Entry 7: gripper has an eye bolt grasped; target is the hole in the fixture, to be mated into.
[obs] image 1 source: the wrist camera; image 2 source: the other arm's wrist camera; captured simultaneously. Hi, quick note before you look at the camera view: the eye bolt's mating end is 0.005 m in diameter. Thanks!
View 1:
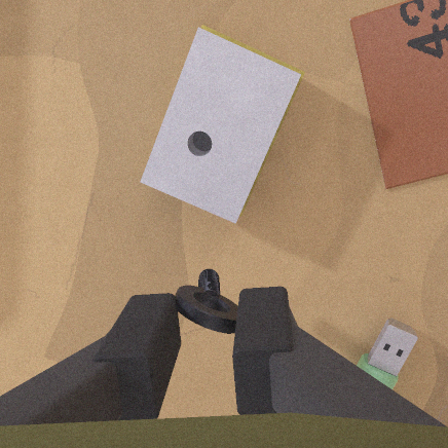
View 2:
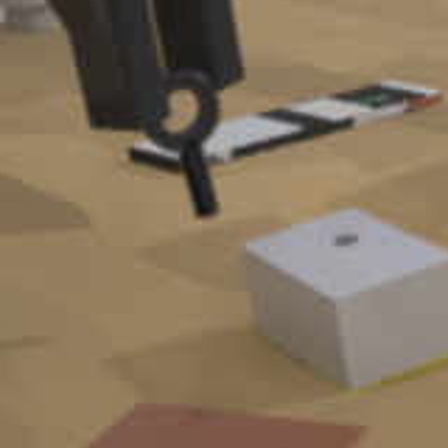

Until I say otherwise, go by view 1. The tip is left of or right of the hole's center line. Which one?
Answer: Right

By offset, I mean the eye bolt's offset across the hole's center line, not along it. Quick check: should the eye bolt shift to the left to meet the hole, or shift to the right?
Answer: It should shift to the left.

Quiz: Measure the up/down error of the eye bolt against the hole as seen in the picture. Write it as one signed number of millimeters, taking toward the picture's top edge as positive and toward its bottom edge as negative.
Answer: -31 mm

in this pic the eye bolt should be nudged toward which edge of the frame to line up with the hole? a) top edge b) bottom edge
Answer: a

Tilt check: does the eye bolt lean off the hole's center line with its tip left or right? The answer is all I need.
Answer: Left
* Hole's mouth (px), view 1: (199, 143)
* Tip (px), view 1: (208, 278)
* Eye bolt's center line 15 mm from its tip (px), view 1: (209, 298)
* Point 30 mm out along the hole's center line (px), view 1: (183, 159)
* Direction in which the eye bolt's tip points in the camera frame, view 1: [-0.04, -0.32, 0.95]
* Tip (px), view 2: (207, 213)
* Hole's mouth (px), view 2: (345, 240)
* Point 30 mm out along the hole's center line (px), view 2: (319, 81)
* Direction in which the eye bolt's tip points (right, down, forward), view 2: [0.15, 0.86, 0.50]
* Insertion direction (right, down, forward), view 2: [0.10, 0.90, 0.43]
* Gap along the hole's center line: 2 mm
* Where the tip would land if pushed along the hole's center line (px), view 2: (209, 225)
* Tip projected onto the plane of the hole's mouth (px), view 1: (209, 275)

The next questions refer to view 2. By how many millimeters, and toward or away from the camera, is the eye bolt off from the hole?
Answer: 20 mm away from the camera.

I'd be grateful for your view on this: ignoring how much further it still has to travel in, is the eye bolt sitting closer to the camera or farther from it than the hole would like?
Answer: farther

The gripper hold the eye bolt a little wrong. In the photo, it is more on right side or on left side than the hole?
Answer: Left side

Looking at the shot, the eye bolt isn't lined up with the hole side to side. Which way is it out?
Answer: Left
